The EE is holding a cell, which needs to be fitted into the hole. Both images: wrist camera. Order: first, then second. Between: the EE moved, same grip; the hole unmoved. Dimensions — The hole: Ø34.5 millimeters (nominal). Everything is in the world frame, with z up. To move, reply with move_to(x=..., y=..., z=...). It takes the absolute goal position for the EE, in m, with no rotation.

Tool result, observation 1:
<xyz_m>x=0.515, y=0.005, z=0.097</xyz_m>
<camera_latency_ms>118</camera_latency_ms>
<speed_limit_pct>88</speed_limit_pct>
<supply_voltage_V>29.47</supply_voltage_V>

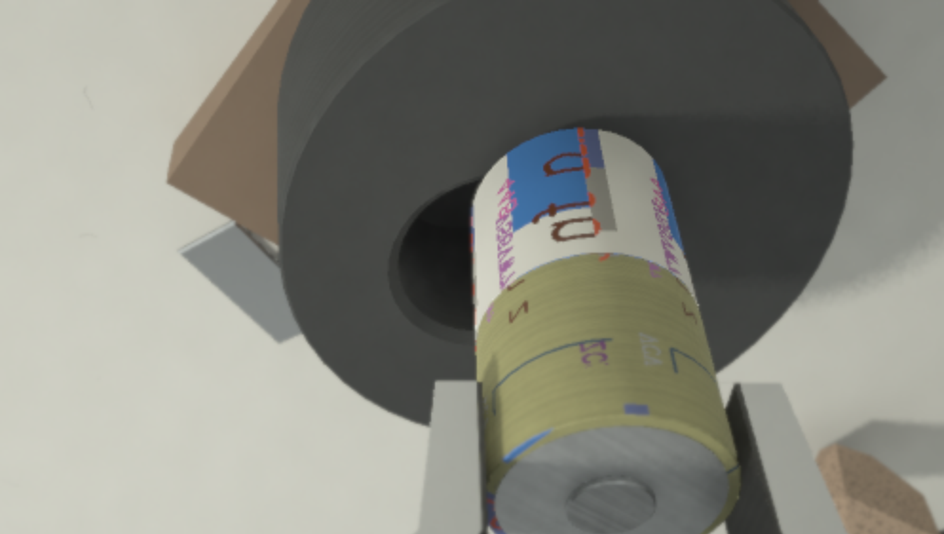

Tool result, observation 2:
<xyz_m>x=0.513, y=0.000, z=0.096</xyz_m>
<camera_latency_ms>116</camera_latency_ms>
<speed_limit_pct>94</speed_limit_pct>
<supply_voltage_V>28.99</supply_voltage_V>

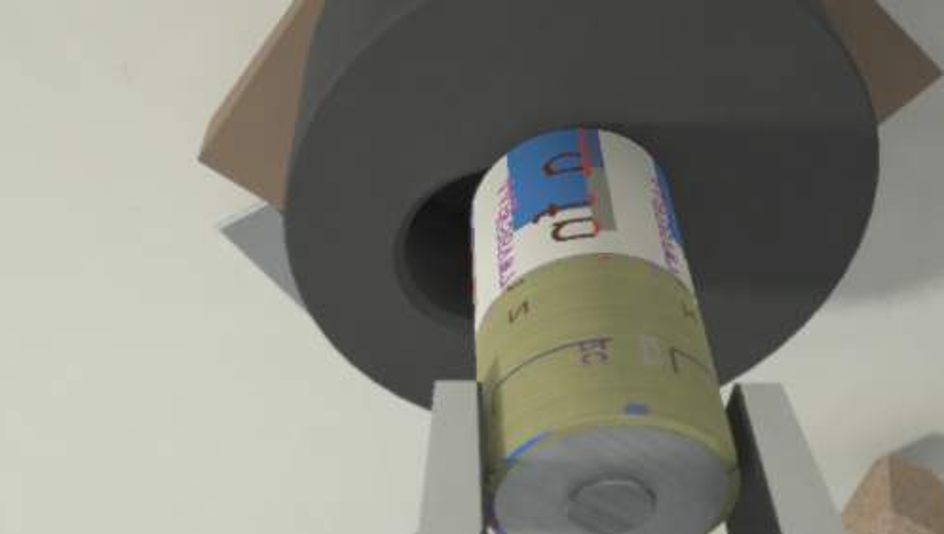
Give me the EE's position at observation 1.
x=0.515, y=0.005, z=0.097
